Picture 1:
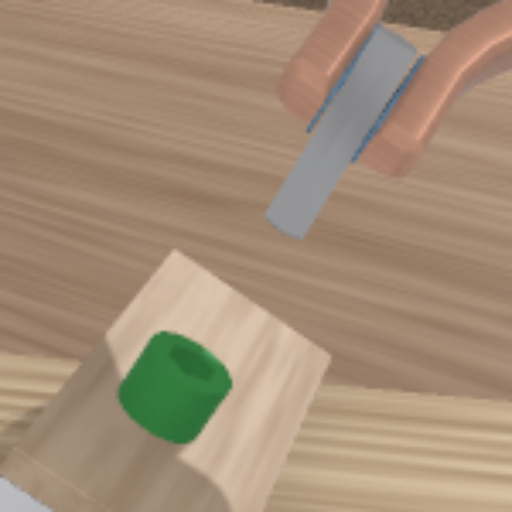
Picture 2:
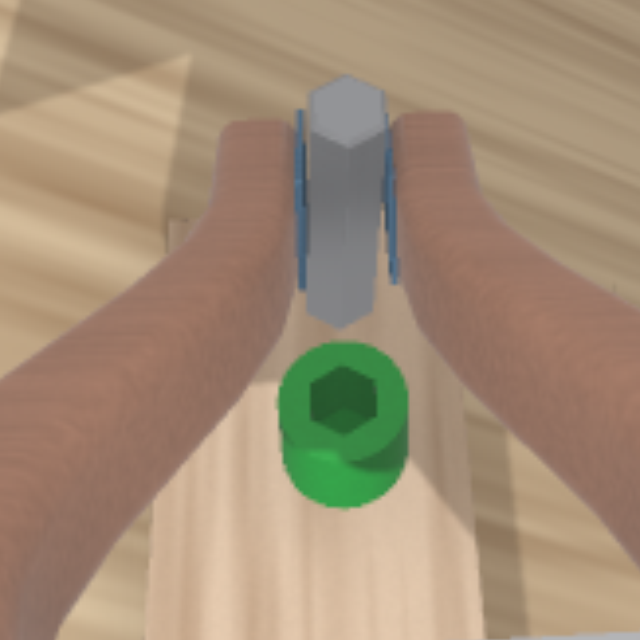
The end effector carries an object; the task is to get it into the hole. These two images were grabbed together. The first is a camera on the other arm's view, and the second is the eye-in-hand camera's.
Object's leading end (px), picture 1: [283, 226]
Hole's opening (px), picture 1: [191, 362]
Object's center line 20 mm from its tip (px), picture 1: [354, 111]
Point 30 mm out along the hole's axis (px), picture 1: [297, 207]
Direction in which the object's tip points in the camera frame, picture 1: [-0.51, 0.78, 0.36]
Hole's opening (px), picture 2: [343, 399]
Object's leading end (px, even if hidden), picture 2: [338, 296]
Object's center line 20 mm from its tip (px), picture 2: [344, 184]
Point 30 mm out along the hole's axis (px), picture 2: [335, 238]
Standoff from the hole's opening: 2.52 cm
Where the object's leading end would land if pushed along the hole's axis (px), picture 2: [344, 428]
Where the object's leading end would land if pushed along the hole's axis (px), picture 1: [196, 354]

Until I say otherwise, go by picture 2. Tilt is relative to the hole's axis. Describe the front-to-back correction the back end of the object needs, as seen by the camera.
Leaning away from the camera

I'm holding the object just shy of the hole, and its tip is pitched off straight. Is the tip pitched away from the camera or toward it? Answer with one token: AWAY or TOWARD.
AWAY

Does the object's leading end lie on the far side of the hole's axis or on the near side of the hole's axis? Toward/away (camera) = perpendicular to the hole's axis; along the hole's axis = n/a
Near side

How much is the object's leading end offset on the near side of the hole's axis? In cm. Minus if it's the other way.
0.34

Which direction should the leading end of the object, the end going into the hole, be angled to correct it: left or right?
right

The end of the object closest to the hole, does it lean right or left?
It leans left.
